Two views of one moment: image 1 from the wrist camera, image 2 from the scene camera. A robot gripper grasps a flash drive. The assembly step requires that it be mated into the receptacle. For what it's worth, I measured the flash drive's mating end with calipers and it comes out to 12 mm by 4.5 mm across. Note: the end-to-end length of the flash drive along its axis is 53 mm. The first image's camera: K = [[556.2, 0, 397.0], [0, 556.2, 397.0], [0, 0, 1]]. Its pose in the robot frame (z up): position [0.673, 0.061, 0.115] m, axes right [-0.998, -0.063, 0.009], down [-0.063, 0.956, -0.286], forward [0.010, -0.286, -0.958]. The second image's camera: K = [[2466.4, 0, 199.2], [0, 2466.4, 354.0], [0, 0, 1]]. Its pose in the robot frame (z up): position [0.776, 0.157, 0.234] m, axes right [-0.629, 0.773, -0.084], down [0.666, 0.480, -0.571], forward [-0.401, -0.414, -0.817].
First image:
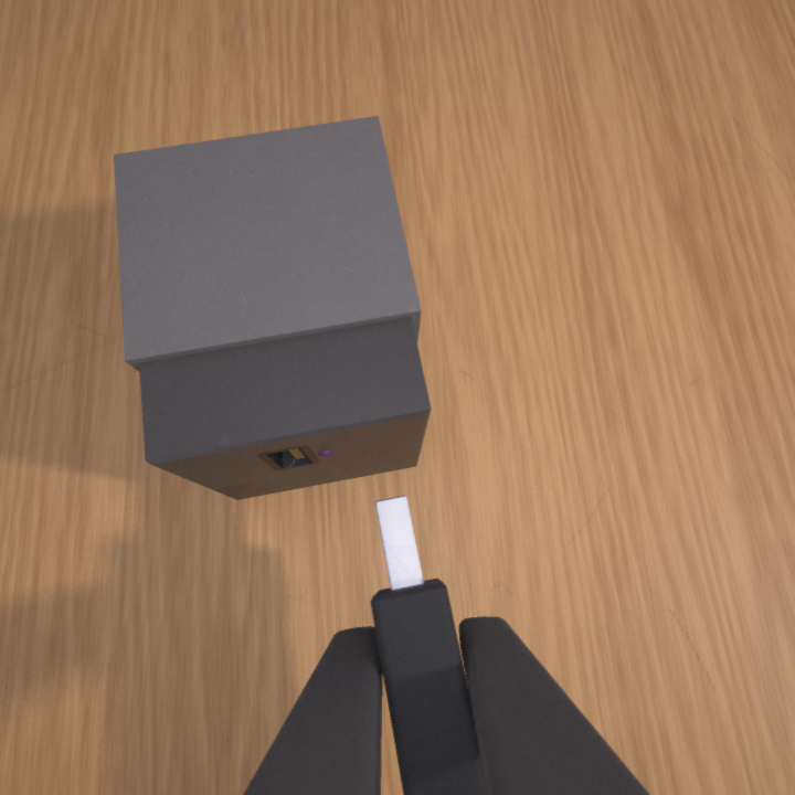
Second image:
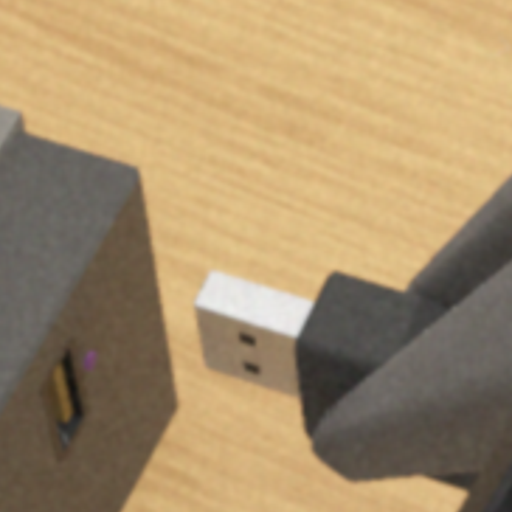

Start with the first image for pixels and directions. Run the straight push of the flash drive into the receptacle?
Not yet. Turn the flash drive 2 deg clockwise, as seen from its rear end. Shift the flash drive 14 mm left and 1 mm away from the camera. Then guide it straight in.
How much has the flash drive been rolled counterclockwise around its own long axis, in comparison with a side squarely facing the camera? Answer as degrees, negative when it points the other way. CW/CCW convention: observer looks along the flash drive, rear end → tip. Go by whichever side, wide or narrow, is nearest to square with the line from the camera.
1
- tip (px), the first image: (392, 502)
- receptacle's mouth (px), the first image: (290, 458)
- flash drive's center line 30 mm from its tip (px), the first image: (435, 727)
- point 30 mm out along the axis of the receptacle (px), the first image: (320, 673)
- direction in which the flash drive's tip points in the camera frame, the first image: [-0.19, -0.94, 0.28]
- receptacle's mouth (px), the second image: (65, 400)
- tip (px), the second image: (207, 319)
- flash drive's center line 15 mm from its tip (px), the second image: (344, 363)
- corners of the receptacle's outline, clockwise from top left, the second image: (68, 346), (84, 416), (62, 454), (46, 385)
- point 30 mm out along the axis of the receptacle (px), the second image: (343, 496)
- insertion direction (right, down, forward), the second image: [-0.91, -0.30, 0.30]
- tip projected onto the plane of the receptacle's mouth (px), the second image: (125, 293)
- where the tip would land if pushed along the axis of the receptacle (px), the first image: (380, 441)
